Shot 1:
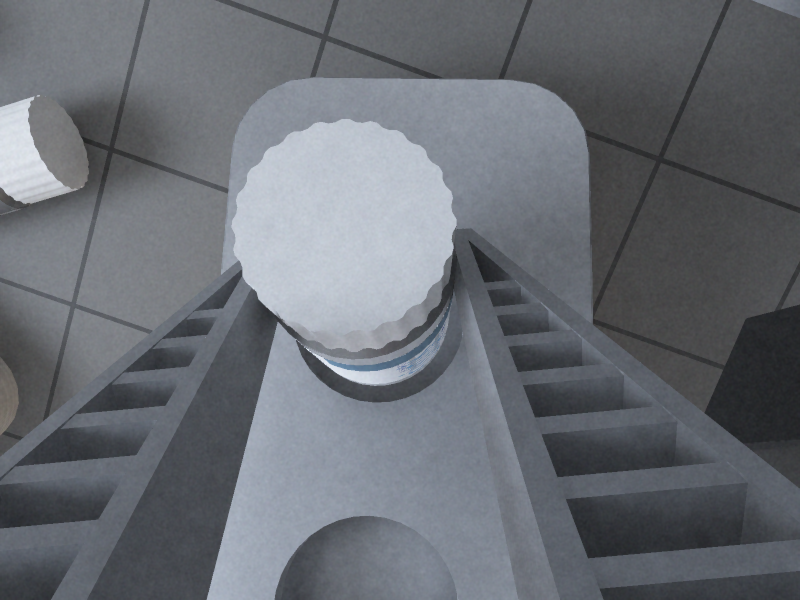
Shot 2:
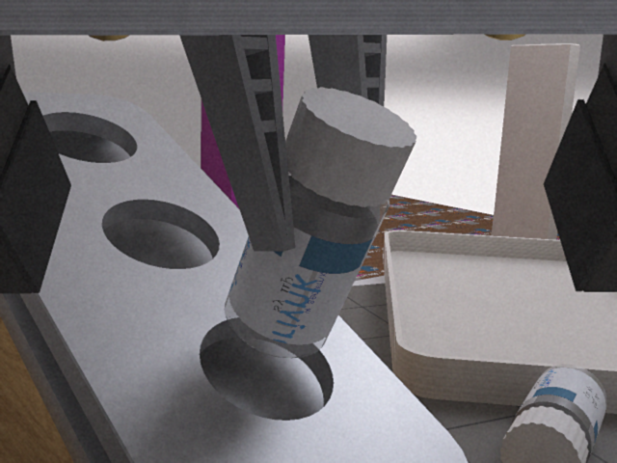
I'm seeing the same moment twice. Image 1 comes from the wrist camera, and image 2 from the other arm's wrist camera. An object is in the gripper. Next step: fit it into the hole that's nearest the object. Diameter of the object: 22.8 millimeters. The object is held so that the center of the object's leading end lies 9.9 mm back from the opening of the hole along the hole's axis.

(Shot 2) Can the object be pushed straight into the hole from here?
Yes. It's lined up and straight, so push it straight in.
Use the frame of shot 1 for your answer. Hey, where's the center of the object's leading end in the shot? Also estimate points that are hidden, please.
(378, 317)
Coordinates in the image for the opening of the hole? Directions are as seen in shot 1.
(378, 315)
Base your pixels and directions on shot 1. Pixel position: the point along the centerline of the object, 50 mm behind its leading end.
(343, 223)
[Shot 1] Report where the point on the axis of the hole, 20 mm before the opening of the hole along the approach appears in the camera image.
(369, 291)
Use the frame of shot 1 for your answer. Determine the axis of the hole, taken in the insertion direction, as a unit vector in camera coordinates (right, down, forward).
[0.04, 0.20, 0.98]
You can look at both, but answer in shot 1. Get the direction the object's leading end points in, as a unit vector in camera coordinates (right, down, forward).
[0.04, 0.20, 0.98]
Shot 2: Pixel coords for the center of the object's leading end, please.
(273, 325)
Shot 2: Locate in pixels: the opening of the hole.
(268, 364)
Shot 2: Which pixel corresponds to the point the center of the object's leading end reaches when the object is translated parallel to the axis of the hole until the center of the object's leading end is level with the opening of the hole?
(260, 358)
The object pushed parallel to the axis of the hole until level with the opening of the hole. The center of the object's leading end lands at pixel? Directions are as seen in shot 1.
(382, 327)
